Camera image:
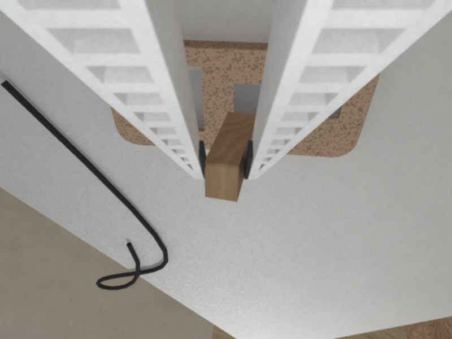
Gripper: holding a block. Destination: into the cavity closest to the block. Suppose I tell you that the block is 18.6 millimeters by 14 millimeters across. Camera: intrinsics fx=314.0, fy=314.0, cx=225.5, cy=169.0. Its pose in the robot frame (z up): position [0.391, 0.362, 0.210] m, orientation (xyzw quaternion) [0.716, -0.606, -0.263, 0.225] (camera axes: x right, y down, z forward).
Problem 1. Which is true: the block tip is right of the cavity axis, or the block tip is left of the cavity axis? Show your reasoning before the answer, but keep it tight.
Tip at (241, 128), cavity at (251, 104)
Gap along the axis ≈ 31.0 mm
Pushed straight in, it lands at (244, 100)
Its miss has a component of 7.2 px left
Scale that way ≈ 1.65 px/mm
Offset = 7.2 / 1.65 = 4.4 mm
Answer: left
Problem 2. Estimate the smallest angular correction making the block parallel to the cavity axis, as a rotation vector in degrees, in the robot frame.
[7, -3, 0]
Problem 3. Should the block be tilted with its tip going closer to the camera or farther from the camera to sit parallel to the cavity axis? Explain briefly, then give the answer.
Tip at (241, 128)
30 mm back along its center line: (229, 159)
If it were straight, that would be at (236, 164)
The difference has a component of 3.5 px closer to the camera
At about 1.7 px/mm, that's 3.5 / 1.7 = 2.1 mm
Its back end leans asin(2.1 / 30) = 4° that way, so its tip points farther from the camera
Answer: closer
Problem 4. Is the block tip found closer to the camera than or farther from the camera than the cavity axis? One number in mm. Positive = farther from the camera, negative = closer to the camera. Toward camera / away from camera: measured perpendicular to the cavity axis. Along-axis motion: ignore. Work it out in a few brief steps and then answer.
Tip at (241, 128), cavity at (251, 104)
Gap along the axis ≈ 31.0 mm
Pushed straight in, it lands at (244, 100)
Its miss has a component of 2.8 px closer to the camera
Scale that way ≈ 1.48 px/mm
Offset = 2.8 / 1.48 = 1.9 mm
Answer: -1.9
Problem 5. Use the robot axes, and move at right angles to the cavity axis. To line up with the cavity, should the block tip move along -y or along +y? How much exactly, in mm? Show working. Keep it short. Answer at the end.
Move right ≈ 4.4 mm, along [0.08, -1.00, 0.00]
Move farther from the camera ≈ 1.9 mm, along [-1.00, -0.08, 0.00]
y: 4.4 × -1.0 + 1.9 × -0.08 = -4.6 mm
Answer: 4.6 mm -y
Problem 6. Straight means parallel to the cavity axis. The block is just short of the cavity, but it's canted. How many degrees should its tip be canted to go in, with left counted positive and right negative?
+7°
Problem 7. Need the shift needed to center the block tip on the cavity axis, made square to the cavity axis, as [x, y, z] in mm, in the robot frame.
[-1.6, -4.5, 0.0]
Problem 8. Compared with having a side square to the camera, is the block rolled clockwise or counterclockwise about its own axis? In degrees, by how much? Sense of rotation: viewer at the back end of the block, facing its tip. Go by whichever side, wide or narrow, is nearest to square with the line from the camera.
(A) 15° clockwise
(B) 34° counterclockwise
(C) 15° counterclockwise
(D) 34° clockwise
C
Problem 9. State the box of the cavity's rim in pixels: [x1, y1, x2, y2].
[233, 83, 271, 123]
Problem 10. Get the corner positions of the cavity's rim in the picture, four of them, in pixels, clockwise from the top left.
(234, 83), (271, 85), (267, 123), (233, 121)
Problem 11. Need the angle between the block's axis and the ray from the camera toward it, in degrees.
30
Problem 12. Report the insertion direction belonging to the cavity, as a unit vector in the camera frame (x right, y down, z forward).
[0.10, -0.64, 0.76]
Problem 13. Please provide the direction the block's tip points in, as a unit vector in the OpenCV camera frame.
[0.21, -0.57, 0.79]
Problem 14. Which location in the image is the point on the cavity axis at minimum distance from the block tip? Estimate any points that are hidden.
(249, 132)
